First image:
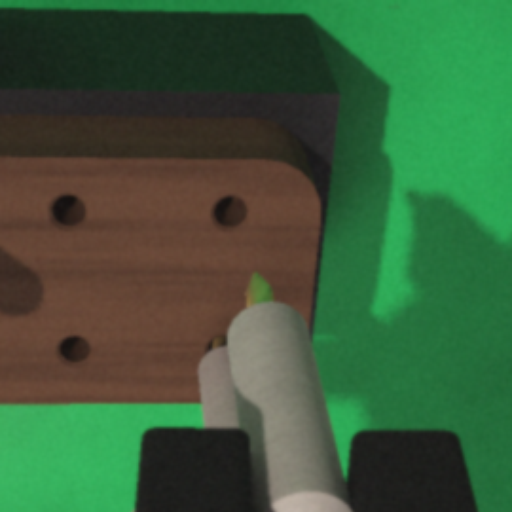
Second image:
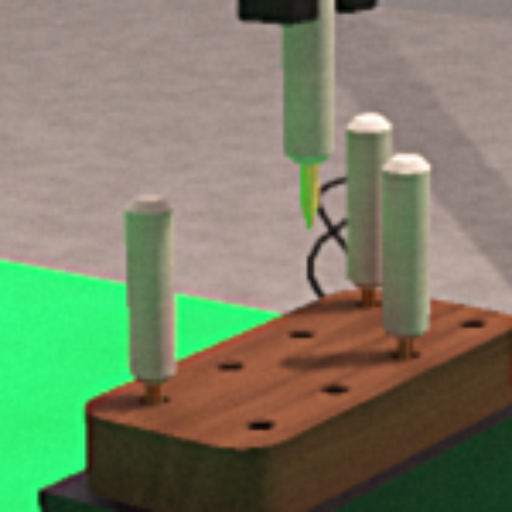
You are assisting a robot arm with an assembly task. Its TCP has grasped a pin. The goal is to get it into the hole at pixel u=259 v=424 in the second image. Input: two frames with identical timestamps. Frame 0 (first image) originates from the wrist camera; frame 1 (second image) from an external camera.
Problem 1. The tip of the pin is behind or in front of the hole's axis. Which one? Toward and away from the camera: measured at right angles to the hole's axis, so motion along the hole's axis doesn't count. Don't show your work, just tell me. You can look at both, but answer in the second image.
In front
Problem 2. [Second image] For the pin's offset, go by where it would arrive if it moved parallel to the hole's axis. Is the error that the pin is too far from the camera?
No
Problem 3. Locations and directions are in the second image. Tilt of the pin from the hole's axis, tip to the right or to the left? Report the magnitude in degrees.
0°
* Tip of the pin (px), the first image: (255,273)
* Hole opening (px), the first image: (231,213)
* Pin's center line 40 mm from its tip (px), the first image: (292,465)
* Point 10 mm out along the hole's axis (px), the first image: (236,242)
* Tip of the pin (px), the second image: (309,230)
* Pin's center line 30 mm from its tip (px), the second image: (308,75)
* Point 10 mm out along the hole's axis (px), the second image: (258,376)
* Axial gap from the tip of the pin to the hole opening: 41 mm
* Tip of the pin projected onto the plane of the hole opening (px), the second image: (310,434)
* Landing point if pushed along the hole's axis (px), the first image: (230,144)
